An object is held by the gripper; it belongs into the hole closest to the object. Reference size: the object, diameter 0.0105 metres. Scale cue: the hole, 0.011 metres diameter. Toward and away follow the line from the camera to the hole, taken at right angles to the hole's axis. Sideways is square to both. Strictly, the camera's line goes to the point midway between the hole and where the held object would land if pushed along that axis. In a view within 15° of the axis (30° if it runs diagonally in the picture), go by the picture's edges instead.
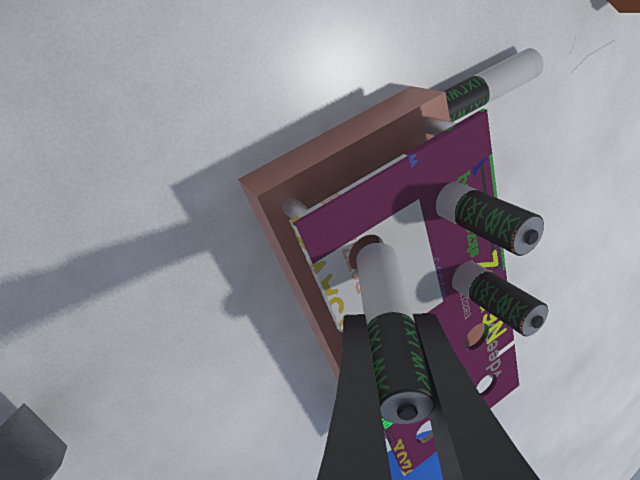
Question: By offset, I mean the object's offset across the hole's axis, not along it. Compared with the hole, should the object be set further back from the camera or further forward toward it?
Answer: Further forward
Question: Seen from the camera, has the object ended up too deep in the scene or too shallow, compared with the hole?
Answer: Too deep
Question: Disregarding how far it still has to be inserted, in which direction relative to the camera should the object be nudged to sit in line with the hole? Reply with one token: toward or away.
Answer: toward
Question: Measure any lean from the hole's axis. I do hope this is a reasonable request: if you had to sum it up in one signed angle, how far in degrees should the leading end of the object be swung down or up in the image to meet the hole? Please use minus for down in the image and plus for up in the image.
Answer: -24°
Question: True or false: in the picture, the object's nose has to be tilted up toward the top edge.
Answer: False
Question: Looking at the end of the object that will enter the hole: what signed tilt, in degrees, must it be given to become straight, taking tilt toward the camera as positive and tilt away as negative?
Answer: 13°
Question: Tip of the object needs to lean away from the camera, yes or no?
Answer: No
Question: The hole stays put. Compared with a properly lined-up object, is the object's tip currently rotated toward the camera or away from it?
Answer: The tip is rotated 13° away from the camera.
